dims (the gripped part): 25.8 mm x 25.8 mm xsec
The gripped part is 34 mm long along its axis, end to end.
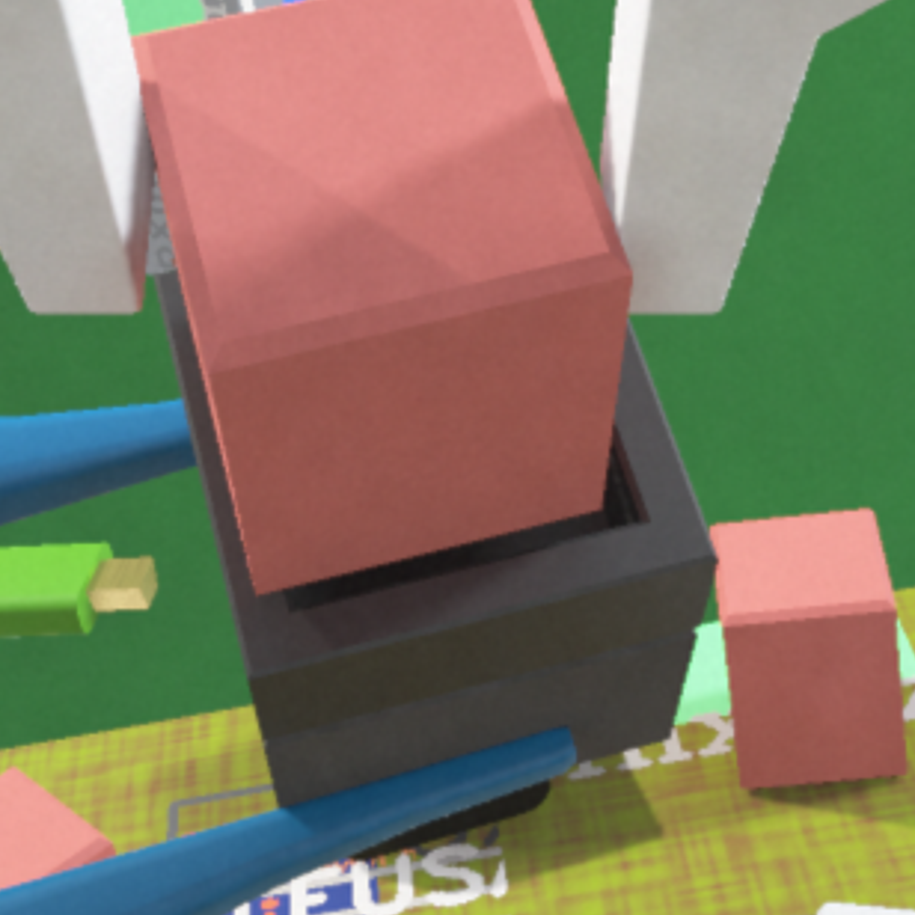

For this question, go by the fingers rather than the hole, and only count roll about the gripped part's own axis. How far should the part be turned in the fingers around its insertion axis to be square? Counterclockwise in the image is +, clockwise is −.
-15°
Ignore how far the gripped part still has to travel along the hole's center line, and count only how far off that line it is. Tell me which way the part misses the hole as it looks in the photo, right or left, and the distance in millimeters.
Left, 2.8 millimeters
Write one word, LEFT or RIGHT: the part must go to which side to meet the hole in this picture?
RIGHT
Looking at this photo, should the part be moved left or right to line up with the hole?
It should be moved right.
